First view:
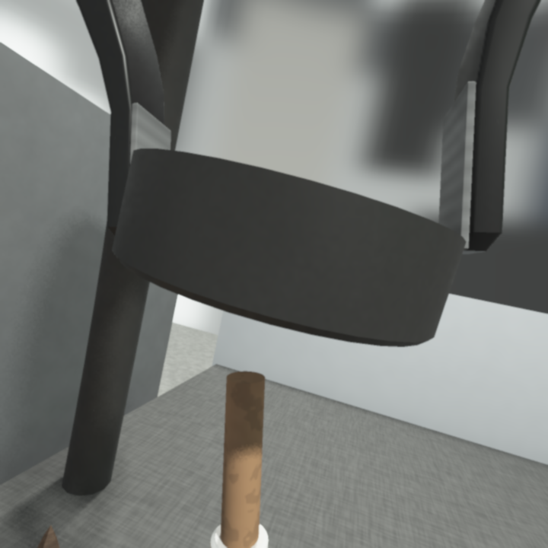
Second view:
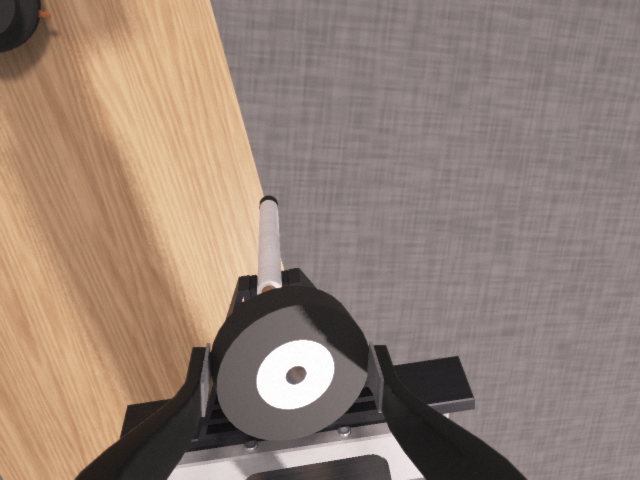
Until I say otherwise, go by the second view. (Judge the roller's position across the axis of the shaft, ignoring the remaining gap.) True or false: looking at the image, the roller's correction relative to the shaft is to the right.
False
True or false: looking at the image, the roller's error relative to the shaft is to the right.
True
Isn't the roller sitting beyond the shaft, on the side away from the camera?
Yes
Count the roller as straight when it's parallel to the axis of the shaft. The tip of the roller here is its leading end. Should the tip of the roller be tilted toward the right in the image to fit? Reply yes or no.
yes
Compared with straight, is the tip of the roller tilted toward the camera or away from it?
The tip is tilted 4° toward the camera.
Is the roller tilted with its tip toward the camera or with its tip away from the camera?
It's tilted 4° with its tip toward the camera.
